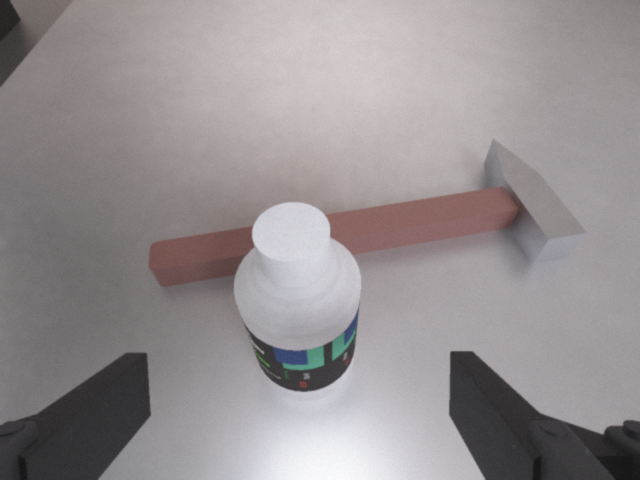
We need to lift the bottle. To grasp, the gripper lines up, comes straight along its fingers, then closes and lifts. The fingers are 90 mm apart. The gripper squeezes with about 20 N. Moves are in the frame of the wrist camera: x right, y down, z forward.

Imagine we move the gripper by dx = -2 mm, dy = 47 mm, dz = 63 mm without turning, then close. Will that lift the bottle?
No

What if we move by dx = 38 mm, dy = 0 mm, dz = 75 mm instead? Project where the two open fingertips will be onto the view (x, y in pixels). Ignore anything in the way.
(292, 329) and (478, 328)

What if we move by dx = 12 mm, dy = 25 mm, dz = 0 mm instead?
(188, 467) and (489, 468)

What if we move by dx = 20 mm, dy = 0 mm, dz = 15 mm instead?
(226, 367) and (495, 366)

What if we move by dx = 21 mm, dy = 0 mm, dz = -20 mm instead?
(197, 413) and (559, 412)

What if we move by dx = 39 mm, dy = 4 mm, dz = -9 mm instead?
(274, 409) and (601, 408)
